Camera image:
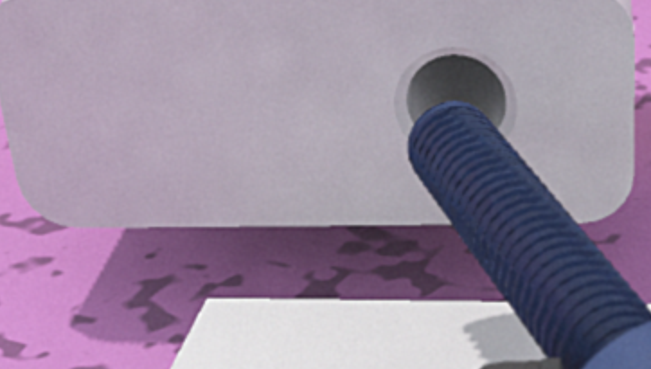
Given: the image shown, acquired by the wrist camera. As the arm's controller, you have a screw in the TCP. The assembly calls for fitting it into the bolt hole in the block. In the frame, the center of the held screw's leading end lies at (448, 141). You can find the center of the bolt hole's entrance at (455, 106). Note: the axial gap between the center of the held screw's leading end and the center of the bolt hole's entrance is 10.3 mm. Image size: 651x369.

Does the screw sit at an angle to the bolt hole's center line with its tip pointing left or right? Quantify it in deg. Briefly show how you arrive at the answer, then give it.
Tip at (448, 141)
30 mm back along its center line: (545, 266)
If it were straight, that would be at (424, 272)
The difference has a component of 118.1 px right
At about 10.86 px/mm, that's 118.1 / 10.86 = 10.9 mm
Its rear end leans asin(10.9 / 30) = 21° that way, so its tip points left
Answer: left, 21°
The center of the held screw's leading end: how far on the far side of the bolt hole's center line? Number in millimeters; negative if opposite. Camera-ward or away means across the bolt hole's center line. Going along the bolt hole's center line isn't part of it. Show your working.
Tip at (448, 141), bolt hole at (455, 106)
Gap along the axis ≈ 10.3 mm
Pushed straight in, it lands at (455, 106)
Its miss has a component of 0.2 px towards the camera
Scale that way ≈ 8.17 px/mm
Offset = 0.2 / 8.17 = 0.0 mm
Answer: 0.0
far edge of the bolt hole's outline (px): (447, 151)
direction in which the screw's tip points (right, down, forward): [-0.37, -0.49, 0.79]
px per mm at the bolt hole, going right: 8.8
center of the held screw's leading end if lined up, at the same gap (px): (449, 142)
